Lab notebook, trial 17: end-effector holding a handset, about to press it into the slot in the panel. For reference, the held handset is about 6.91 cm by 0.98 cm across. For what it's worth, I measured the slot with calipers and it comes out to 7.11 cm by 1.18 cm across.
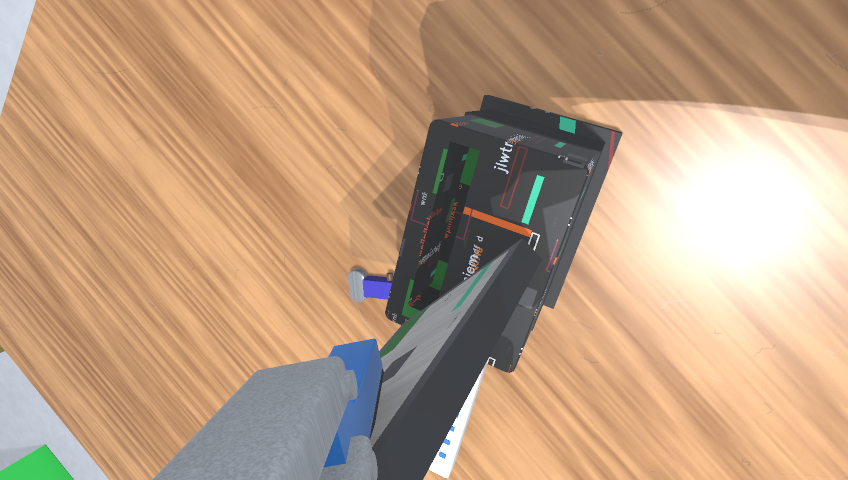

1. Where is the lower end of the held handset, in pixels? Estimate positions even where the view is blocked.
(465, 293)
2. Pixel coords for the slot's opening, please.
(441, 234)
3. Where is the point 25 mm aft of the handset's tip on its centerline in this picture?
(439, 329)
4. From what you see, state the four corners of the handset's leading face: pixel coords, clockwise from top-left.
(407, 323), (523, 240), (538, 257), (419, 336)
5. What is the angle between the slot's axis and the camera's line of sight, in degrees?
26
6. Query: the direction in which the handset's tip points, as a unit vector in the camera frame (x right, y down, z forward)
[0.43, -0.39, 0.81]
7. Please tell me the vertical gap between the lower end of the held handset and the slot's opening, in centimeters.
0.50
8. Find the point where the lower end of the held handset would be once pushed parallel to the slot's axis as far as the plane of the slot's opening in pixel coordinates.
(469, 289)
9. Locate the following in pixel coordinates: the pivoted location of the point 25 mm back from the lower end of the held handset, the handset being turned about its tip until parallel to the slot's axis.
(443, 320)
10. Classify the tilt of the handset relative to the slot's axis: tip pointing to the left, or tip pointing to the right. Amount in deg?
3 deg right
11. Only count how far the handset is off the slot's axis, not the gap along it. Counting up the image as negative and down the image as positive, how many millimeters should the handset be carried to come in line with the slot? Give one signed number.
-21.2 mm
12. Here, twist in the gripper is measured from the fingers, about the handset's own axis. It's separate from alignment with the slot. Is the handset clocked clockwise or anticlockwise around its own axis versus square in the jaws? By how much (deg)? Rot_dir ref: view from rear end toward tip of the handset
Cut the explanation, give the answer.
31 deg anticlockwise
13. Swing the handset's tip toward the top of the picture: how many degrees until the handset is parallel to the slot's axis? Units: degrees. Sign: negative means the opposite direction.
-8
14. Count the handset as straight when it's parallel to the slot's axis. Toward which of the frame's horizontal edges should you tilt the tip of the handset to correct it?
Toward the bottom edge
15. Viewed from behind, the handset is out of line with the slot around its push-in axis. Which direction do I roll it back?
Counterclockwise
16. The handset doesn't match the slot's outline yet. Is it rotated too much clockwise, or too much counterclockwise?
It's rotated too much clockwise.
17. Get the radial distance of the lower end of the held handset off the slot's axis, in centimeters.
2.45
